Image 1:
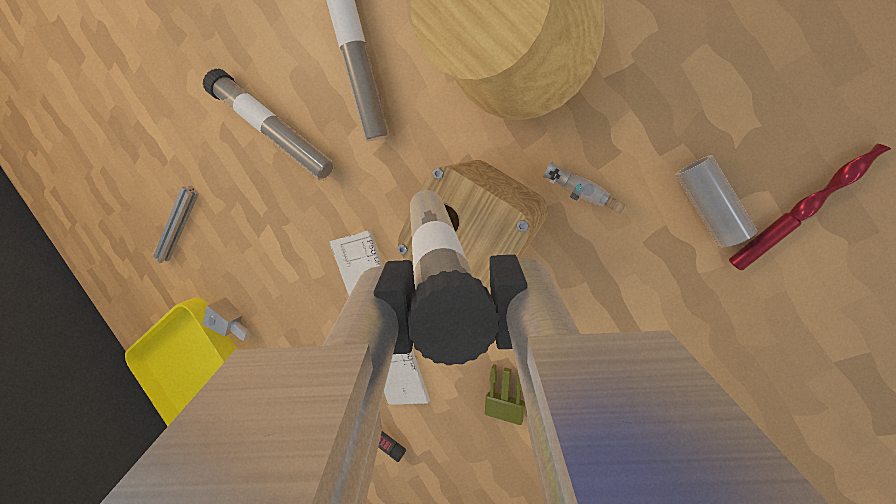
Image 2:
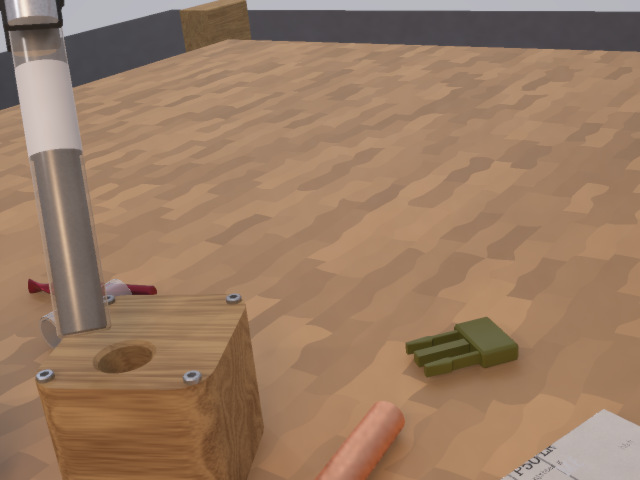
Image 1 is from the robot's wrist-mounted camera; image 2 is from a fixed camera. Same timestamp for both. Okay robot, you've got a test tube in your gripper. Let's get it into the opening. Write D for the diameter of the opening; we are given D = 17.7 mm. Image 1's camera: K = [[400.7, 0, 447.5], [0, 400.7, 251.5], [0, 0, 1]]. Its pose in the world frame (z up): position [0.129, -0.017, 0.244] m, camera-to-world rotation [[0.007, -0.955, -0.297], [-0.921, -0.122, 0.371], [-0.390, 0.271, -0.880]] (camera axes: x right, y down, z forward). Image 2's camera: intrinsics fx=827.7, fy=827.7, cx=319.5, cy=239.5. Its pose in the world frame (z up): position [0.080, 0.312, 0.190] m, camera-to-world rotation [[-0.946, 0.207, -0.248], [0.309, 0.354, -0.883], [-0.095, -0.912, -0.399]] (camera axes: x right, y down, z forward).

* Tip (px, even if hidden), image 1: (426, 205)
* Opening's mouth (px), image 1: (442, 221)
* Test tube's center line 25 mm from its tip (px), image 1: (429, 219)
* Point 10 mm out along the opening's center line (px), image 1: (434, 225)
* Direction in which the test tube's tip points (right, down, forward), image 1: [-0.10, -0.34, 0.93]
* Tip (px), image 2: (85, 334)
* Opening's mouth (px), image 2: (124, 356)
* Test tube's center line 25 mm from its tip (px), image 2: (72, 256)
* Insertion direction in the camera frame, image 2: [0.10, 0.91, 0.40]
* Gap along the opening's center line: 13 mm
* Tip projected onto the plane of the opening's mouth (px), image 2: (93, 368)
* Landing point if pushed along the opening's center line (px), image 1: (437, 201)
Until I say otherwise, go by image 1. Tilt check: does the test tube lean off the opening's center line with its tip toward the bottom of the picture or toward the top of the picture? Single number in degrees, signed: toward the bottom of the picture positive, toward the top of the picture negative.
-15
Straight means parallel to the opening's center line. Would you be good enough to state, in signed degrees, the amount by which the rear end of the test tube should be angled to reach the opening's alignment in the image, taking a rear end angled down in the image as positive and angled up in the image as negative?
-15°
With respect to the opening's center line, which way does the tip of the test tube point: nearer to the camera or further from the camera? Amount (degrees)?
25 deg further
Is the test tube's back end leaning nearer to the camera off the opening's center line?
Yes
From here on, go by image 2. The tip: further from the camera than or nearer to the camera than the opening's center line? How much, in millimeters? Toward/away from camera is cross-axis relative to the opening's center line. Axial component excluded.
3 mm nearer
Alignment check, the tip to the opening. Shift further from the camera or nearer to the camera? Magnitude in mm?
3 mm further
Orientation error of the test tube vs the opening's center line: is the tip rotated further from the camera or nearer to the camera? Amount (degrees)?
29 deg nearer
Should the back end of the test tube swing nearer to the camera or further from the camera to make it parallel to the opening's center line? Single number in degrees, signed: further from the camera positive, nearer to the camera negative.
-29
